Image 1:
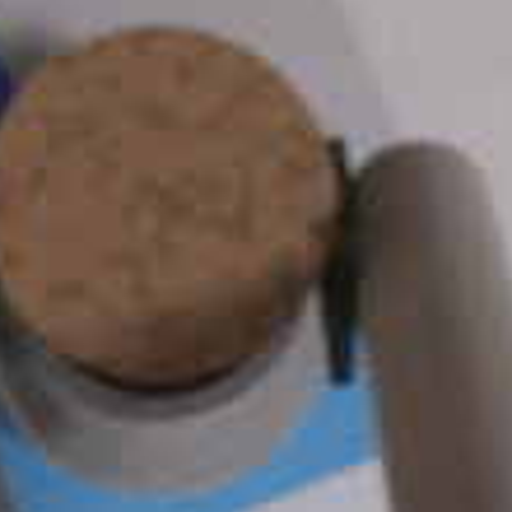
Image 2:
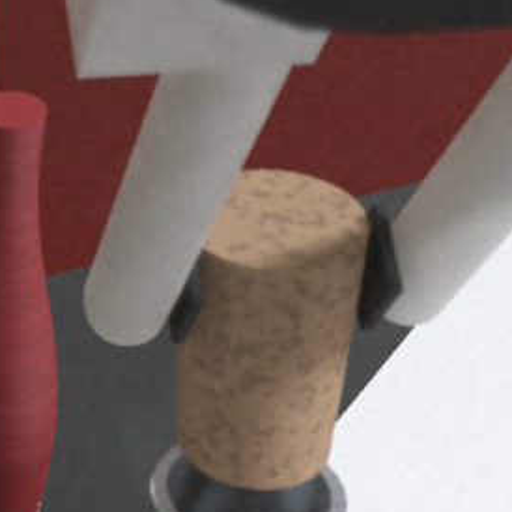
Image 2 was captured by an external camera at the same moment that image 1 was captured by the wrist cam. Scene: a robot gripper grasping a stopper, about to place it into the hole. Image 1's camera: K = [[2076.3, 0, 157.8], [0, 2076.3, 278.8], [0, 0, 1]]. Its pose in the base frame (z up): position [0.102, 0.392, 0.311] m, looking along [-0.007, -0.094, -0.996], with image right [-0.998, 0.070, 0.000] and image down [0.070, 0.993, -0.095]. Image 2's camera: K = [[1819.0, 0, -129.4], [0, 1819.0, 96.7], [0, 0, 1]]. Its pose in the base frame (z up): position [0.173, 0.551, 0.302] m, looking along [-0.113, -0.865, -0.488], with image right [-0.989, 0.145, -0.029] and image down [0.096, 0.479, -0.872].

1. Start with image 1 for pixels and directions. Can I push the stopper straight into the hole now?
Yes. It's lined up and straight, so push it straight in.

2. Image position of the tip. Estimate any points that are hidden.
(158, 257)

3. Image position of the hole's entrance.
(157, 269)

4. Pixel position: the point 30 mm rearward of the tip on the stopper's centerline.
(158, 209)

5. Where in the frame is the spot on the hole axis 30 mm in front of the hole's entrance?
(157, 226)

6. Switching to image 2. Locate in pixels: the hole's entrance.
(248, 489)

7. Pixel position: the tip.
(253, 438)

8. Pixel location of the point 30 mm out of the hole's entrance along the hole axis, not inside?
(265, 305)

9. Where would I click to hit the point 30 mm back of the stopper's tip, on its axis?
(271, 247)

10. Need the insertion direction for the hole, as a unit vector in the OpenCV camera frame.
[0.03, 0.87, 0.49]

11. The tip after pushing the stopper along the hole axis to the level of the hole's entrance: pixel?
(248, 489)

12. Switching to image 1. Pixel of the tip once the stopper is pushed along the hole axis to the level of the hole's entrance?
(158, 268)

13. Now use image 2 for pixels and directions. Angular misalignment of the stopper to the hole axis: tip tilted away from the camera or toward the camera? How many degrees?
0 degrees
